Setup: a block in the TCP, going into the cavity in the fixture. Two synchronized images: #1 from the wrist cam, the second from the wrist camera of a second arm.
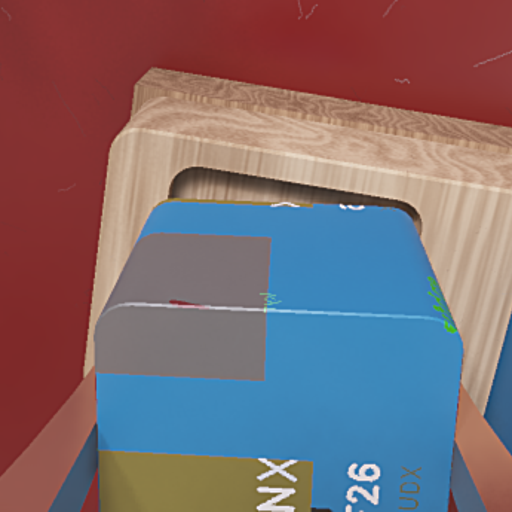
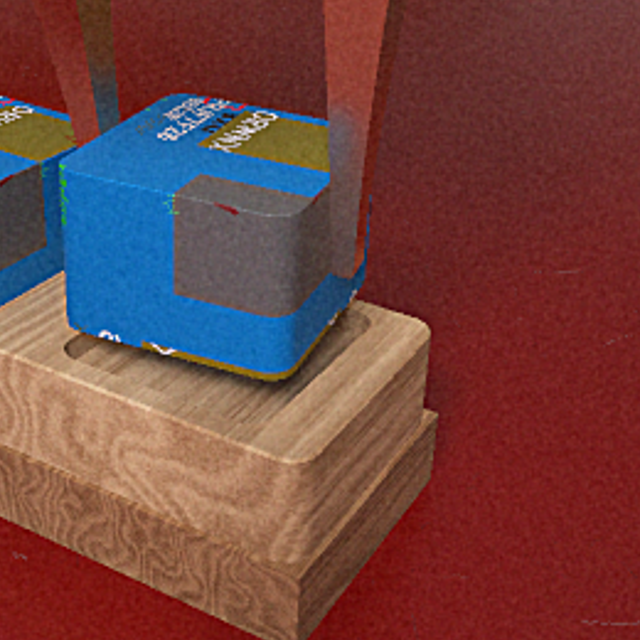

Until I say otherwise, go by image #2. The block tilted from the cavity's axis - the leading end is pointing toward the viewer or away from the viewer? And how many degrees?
0°
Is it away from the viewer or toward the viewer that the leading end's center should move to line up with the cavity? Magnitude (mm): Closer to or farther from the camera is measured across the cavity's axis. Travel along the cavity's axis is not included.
0 mm
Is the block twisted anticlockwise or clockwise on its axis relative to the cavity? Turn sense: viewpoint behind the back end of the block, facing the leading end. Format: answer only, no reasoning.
Anticlockwise
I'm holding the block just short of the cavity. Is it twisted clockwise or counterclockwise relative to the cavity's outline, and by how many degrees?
Counterclockwise, 8 degrees.
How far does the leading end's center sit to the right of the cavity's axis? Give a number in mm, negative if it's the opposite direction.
0
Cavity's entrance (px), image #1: (278, 298)
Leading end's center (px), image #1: (277, 323)
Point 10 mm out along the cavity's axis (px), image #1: (278, 323)
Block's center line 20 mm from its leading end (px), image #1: (275, 384)
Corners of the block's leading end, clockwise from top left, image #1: (147, 196), (418, 207), (399, 441), (150, 428)
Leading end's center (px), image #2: (223, 299)
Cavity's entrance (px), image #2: (222, 333)
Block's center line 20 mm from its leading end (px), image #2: (224, 227)
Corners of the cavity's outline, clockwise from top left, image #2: (52, 351), (193, 258), (379, 318), (259, 430)
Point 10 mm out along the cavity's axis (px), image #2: (223, 299)
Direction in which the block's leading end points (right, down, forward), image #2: [-0.06, 0.89, 0.45]
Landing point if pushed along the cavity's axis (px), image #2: (222, 334)
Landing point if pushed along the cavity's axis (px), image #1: (278, 298)
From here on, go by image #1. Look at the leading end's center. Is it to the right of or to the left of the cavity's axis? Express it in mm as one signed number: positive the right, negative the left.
0
